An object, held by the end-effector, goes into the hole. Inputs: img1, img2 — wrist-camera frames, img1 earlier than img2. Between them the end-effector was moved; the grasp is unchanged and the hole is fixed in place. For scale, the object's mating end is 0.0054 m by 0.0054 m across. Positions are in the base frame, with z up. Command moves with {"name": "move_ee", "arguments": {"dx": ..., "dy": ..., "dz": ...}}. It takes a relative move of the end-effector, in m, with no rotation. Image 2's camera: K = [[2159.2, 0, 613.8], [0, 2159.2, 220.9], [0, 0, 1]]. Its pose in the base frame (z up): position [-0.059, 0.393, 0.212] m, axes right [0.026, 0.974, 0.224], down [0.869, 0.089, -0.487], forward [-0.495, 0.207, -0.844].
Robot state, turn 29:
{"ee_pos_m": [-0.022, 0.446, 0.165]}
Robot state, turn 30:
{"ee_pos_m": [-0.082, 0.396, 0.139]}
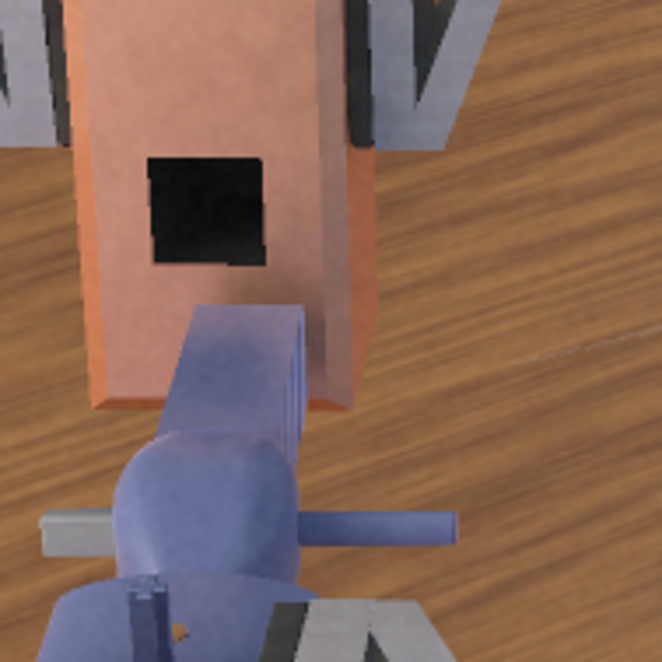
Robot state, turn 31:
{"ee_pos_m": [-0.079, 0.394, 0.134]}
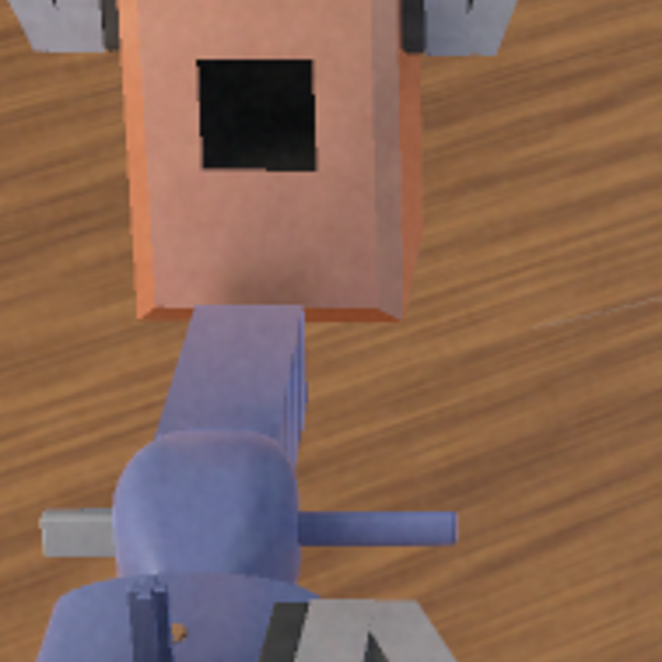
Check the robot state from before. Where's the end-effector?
[-0.079, 0.394, 0.134]

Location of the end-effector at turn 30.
[-0.082, 0.396, 0.139]
